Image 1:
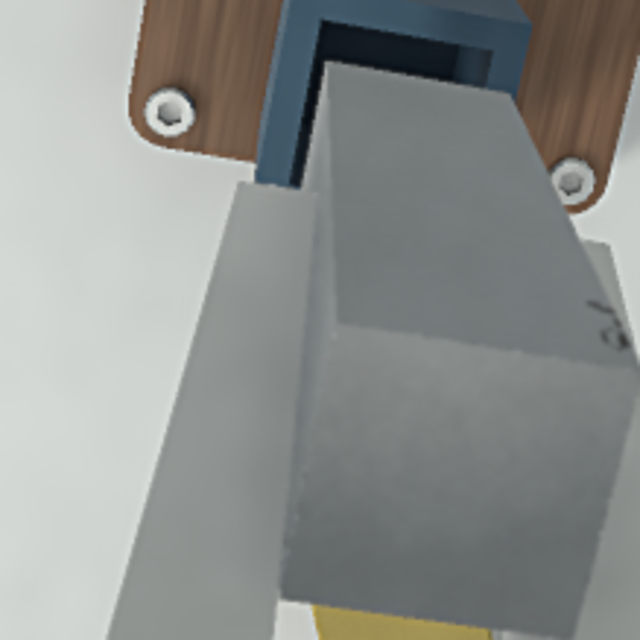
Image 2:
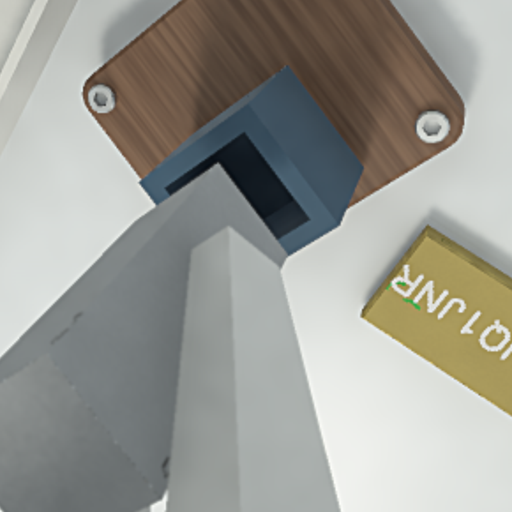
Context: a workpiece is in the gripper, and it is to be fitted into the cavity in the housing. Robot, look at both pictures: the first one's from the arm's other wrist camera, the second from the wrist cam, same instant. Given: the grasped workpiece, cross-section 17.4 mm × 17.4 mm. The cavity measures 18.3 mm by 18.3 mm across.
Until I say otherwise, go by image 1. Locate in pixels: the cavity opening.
(390, 118)
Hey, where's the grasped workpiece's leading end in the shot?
(400, 164)
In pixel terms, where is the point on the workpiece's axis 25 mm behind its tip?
(419, 270)
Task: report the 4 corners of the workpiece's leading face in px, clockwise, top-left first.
(326, 60), (509, 93), (470, 264), (292, 234)
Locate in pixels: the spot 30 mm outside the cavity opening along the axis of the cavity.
(411, 222)
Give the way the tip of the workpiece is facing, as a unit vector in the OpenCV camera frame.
[-0.06, -0.24, 0.97]
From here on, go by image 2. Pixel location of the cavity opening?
(235, 203)
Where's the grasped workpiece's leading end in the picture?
(210, 237)
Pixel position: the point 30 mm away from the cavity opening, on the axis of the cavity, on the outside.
(177, 278)
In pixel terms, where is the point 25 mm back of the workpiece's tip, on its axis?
(153, 313)
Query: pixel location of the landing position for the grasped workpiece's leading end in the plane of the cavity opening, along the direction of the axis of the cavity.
(235, 203)
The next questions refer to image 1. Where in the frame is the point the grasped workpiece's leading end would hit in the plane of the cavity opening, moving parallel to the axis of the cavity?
(390, 118)
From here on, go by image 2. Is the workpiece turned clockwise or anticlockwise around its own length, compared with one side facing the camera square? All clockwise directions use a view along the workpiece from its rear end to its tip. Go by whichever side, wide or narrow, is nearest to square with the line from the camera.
Clockwise
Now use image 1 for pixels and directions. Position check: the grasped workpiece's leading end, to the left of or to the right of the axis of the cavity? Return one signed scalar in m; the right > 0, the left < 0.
0.0000
